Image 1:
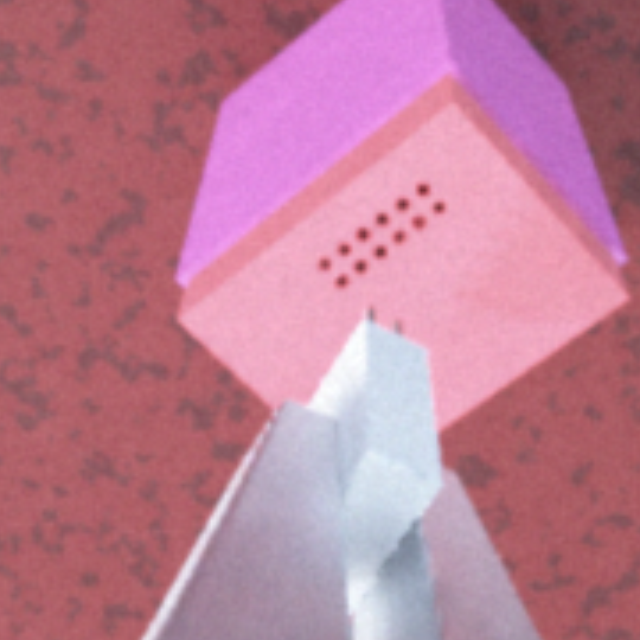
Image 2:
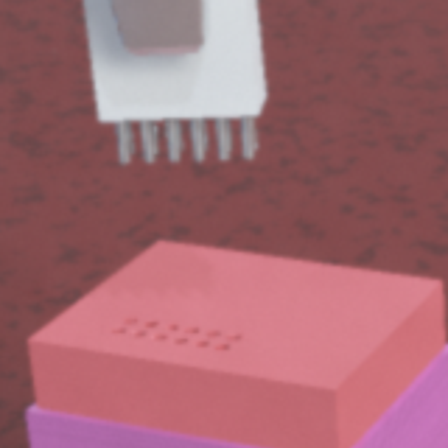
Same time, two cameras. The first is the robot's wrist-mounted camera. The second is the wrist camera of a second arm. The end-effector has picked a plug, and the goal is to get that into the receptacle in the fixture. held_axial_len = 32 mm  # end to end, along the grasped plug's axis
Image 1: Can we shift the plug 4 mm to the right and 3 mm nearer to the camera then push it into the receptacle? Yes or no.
No. Roll the plug 20 degrees clockwise, as seen from its rear end. Then make that move, and push it straight in.
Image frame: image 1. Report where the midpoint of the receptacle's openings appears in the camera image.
(382,236)
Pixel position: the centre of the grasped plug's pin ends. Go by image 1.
(348,374)
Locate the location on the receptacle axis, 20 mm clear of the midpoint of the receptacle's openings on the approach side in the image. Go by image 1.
(383,311)
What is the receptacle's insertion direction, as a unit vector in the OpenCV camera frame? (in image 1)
[0.01, -0.45, 0.90]
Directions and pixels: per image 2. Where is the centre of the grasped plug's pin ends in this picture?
(189,154)
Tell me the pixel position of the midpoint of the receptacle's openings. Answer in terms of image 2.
(175,333)
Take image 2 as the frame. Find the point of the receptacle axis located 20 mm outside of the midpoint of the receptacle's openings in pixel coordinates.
(163,208)
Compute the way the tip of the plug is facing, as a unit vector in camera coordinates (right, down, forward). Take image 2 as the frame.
[0.04, 0.90, 0.43]
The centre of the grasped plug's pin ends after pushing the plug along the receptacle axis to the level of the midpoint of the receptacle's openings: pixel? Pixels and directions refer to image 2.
(206,339)
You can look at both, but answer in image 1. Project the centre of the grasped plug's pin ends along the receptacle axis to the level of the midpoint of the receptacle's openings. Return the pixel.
(351,258)
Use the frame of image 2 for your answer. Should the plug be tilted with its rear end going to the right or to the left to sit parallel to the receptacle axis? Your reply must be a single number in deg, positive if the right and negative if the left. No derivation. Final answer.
1
